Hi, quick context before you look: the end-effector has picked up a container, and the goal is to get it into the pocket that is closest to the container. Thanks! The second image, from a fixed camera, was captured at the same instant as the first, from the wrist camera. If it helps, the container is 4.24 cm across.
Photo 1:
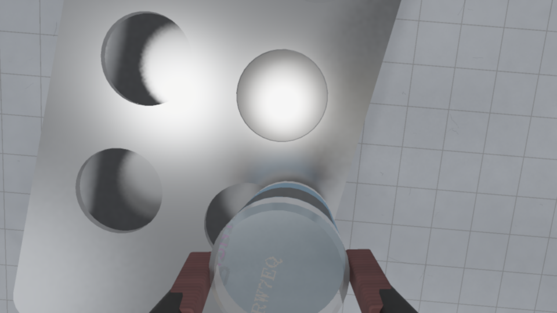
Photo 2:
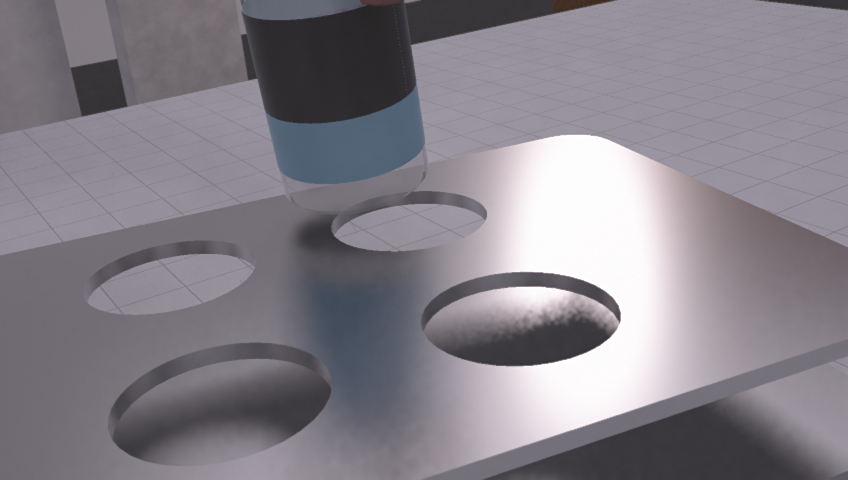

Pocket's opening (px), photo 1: (247, 225)
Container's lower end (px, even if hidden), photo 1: (287, 224)
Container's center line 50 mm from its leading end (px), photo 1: (281, 255)
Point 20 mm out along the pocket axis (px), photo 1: (243, 239)
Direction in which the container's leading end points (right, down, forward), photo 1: [0.08, -0.04, 1.00]
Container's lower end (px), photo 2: (357, 182)
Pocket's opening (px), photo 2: (409, 219)
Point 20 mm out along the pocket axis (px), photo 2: (402, 150)
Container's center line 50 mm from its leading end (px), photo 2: (325, 13)
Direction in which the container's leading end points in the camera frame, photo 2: [0.14, 0.86, 0.49]
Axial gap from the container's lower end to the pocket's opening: 7.0 mm
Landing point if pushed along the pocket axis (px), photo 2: (360, 204)
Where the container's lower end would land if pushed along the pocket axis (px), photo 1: (287, 220)
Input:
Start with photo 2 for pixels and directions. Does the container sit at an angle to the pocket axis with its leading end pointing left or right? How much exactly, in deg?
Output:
Right, 4 deg
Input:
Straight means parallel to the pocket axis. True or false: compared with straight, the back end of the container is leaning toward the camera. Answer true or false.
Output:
true
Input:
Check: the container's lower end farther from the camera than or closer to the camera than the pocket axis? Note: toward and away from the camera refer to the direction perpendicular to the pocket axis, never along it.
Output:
Farther
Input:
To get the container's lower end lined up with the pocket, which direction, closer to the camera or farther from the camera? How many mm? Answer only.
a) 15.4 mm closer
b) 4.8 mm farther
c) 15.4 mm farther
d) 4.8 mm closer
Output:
a
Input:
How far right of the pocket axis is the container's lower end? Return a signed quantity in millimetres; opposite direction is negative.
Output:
-13.4
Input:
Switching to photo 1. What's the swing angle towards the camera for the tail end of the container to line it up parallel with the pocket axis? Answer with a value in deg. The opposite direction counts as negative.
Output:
-6
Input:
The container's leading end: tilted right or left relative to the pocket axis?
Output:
Right
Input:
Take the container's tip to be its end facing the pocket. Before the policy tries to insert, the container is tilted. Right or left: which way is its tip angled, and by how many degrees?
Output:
Right, 4 degrees
